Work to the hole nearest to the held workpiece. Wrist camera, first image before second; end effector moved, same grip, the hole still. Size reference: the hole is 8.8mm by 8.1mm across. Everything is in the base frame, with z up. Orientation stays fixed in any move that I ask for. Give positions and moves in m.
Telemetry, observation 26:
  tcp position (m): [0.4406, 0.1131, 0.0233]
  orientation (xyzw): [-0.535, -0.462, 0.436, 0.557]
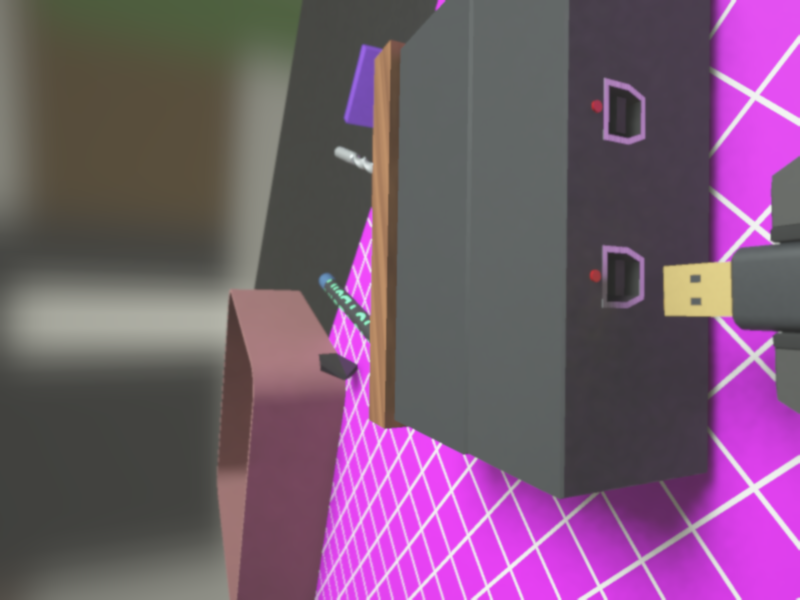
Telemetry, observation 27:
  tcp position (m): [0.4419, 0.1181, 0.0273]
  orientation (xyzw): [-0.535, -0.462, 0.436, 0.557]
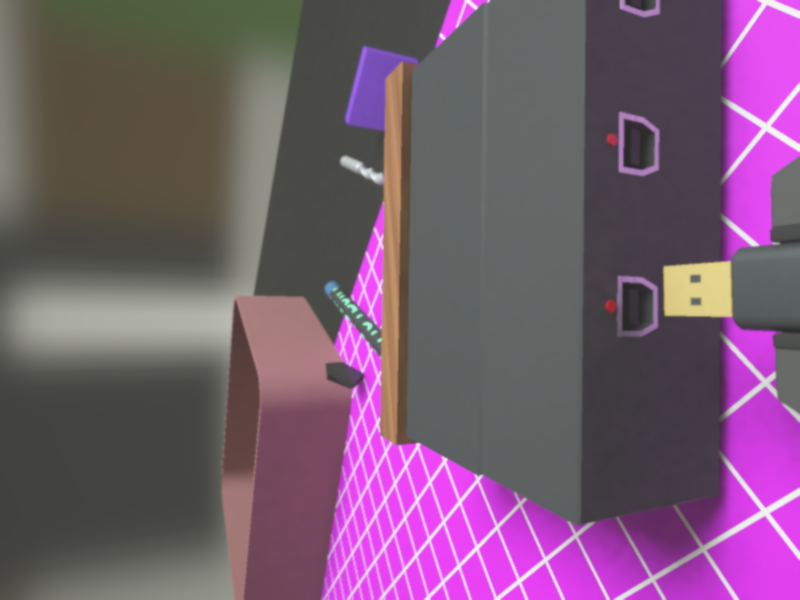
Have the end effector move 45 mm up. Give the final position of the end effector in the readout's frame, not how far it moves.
[0.4419, 0.1181, 0.0723]
